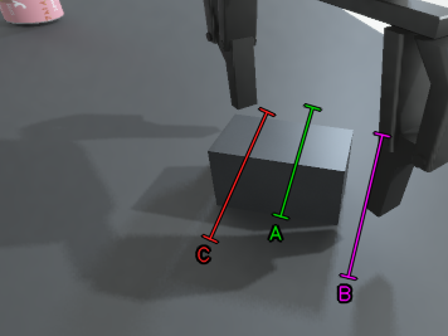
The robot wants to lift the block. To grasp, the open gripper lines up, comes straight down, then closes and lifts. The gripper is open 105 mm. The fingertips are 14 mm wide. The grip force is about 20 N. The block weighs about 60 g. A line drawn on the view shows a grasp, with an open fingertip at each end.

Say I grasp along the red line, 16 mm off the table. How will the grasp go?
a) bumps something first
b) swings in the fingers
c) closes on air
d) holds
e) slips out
d
